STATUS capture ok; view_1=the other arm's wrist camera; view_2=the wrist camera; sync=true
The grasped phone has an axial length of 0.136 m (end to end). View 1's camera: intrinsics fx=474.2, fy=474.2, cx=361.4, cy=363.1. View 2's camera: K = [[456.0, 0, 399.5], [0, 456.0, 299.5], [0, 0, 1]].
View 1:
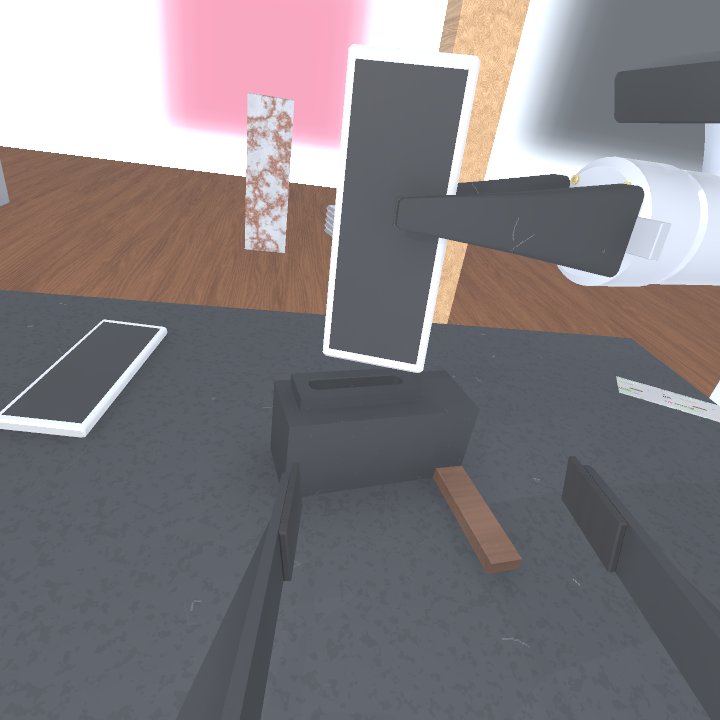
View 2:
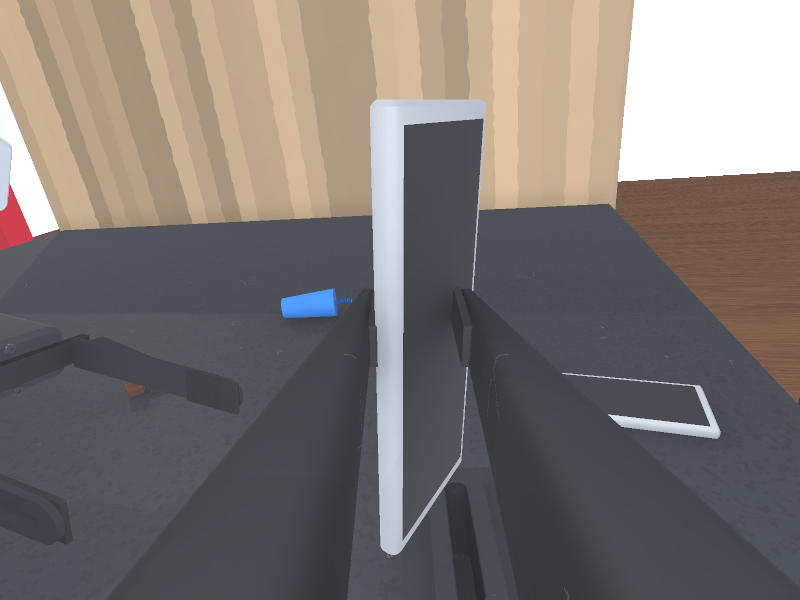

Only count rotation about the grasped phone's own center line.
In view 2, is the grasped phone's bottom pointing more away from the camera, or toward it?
Away
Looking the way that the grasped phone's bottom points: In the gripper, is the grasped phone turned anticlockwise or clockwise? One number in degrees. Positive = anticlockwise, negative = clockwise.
-31
